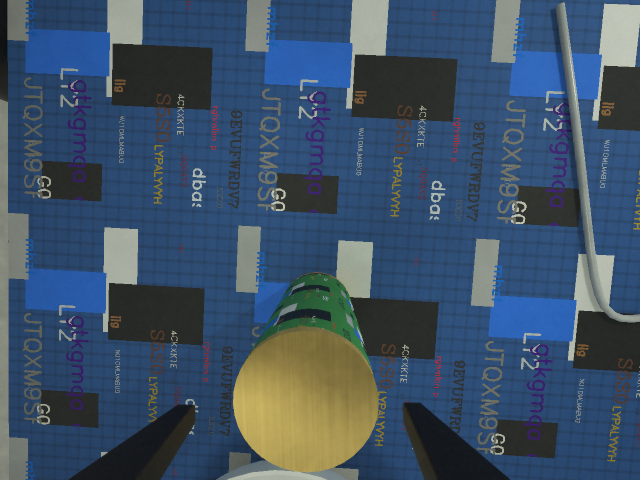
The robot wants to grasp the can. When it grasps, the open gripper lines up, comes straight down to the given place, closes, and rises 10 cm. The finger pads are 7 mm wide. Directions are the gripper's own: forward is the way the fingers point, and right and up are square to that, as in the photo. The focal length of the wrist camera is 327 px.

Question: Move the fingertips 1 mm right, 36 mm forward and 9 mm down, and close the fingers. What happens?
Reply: It's held firmly, and lifts cleanly.

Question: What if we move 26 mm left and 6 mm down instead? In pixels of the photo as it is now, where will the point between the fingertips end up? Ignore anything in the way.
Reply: [214, 432]

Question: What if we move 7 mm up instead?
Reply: [297, 391]

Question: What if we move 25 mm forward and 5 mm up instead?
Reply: [303, 361]

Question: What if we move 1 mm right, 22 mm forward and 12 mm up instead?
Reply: [304, 346]
